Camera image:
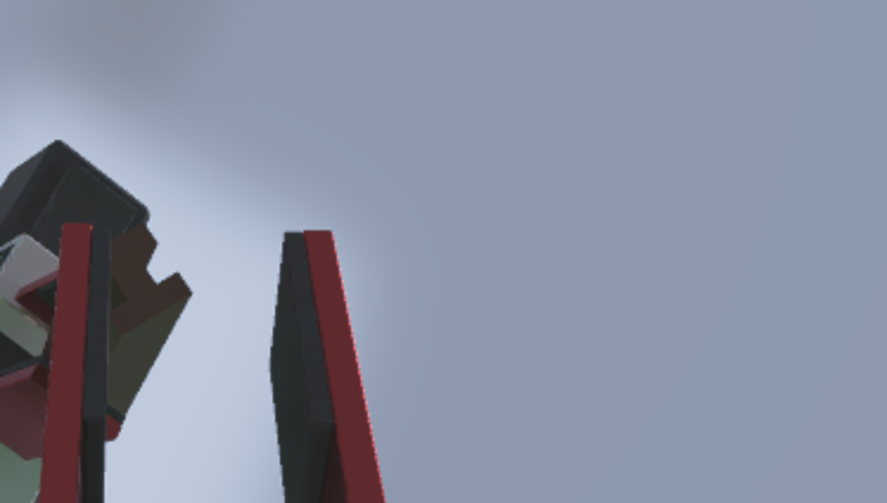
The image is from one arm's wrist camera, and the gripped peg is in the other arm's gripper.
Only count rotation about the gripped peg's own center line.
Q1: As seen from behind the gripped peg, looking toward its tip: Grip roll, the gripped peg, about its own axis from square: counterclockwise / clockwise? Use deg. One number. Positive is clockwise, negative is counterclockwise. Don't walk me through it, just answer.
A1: -30
